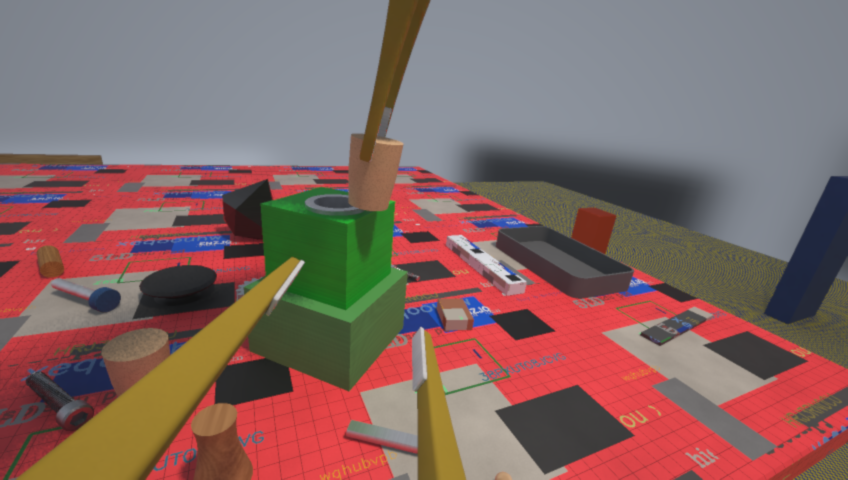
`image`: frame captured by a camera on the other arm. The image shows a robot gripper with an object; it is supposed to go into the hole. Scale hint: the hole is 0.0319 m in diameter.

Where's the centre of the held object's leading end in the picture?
[368, 204]
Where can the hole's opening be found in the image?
[336, 202]
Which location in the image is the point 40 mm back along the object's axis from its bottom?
[376, 144]
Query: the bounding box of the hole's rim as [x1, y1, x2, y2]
[313, 196, 358, 208]
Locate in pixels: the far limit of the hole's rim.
[337, 196]
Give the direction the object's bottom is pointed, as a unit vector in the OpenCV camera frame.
[-0.18, 0.91, 0.37]
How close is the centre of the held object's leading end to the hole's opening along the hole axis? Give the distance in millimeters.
5.2 mm
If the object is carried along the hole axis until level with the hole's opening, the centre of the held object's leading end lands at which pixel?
[367, 211]
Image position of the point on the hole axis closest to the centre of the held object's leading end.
[336, 195]
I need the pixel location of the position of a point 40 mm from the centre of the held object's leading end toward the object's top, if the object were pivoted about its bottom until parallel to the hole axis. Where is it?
[370, 143]
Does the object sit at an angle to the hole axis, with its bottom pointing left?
yes
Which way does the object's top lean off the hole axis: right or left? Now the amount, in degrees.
right, 5.6 deg
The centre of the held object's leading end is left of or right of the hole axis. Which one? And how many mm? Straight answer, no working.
right, 21.8 mm
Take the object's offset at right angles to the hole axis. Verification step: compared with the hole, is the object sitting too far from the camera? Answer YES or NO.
NO
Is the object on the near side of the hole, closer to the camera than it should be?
Yes
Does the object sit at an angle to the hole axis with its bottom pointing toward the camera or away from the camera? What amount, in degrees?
away, 1.4 deg
